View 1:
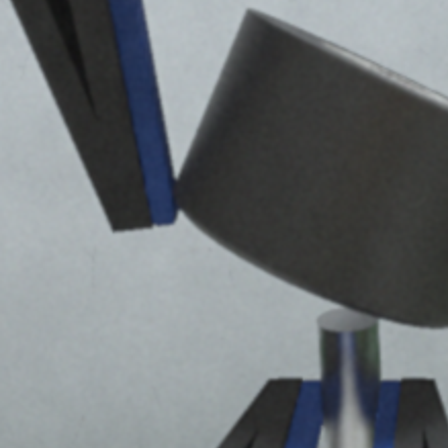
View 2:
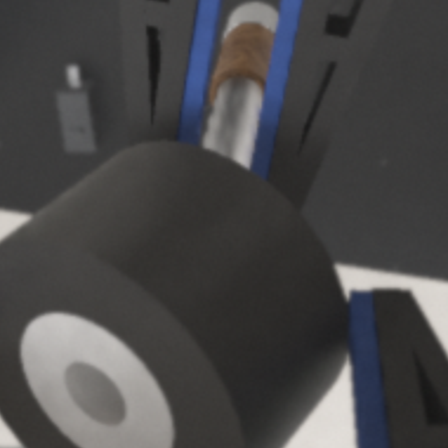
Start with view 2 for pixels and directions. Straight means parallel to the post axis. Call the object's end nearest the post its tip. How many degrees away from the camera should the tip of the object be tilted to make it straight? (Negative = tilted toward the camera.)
10°
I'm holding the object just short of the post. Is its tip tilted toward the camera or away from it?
Toward the camera.
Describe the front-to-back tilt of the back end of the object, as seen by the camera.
Leaning away from the camera
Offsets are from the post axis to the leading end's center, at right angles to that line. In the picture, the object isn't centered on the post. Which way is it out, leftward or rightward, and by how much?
Rightward, 1.9 mm
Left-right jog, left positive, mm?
1.9 mm
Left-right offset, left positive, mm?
-1.9 mm
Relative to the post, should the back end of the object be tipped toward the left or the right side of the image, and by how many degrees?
Toward the right side, 26 degrees
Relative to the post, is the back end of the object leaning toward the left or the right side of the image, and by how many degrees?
Toward the left side, 26 degrees
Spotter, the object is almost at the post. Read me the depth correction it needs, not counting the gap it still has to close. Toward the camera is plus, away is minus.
-3.1 mm
